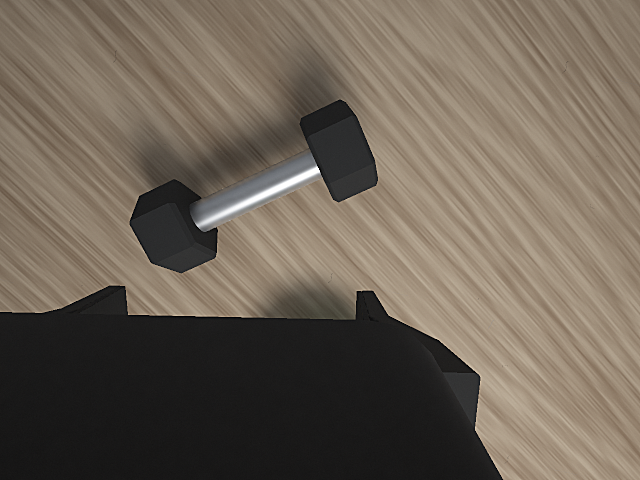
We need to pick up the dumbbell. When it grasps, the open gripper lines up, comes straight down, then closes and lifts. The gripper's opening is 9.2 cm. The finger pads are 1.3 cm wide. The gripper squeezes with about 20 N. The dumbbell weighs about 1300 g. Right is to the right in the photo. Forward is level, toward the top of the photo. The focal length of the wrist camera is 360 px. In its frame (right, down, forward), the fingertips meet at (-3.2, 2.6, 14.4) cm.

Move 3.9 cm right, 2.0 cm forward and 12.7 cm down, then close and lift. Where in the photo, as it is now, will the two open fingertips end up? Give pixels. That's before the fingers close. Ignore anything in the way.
(270, 214) and (395, 216)

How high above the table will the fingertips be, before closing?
3.9 cm

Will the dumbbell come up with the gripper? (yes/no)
no

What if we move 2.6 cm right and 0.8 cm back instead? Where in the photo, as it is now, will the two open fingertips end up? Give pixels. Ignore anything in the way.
(193, 321) and (421, 326)

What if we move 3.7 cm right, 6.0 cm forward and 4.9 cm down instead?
(240, 153) and (424, 156)

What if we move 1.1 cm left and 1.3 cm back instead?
(105, 331) and (329, 336)

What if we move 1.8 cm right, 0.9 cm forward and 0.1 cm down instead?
(170, 279) and (400, 284)

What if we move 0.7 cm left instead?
(110, 301) and (338, 306)

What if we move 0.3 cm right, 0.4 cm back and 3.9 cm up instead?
(65, 363) and (375, 371)

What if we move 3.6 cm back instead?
(136, 382) and (354, 388)
